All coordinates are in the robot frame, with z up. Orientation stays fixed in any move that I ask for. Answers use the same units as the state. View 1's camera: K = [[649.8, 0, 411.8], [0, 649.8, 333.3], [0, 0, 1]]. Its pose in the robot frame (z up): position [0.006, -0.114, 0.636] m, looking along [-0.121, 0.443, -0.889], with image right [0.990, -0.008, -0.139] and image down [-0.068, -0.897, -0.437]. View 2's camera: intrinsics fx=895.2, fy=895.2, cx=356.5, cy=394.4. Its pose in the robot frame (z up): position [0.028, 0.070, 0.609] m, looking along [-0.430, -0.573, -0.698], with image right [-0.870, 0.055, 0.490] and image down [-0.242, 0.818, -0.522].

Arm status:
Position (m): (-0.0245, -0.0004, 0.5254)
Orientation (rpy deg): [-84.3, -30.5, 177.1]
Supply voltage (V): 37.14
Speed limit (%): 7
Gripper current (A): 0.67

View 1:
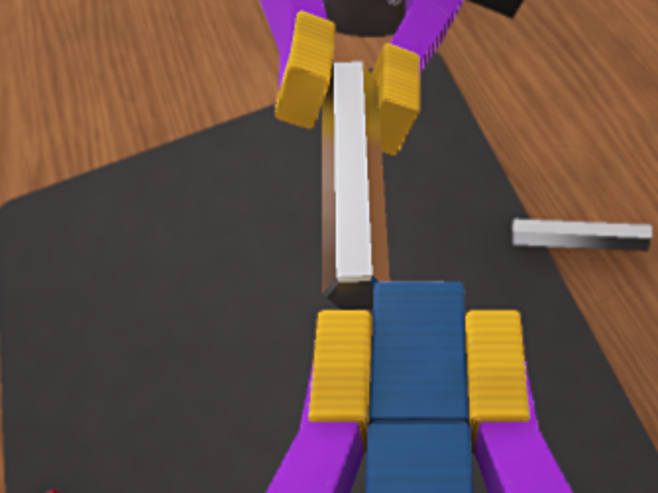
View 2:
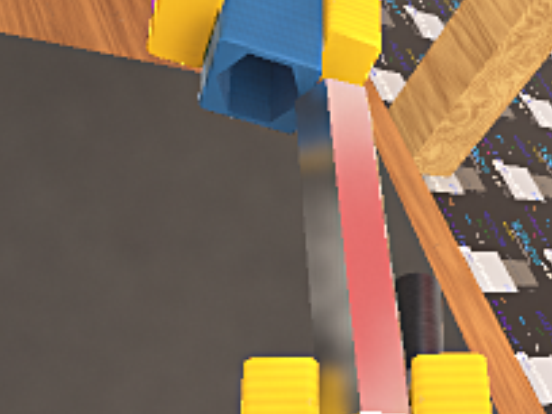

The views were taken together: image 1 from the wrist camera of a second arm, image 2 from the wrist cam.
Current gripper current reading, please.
0.67 A

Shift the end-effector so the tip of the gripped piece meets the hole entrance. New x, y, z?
(-0.0127, -0.0012, 0.5223)
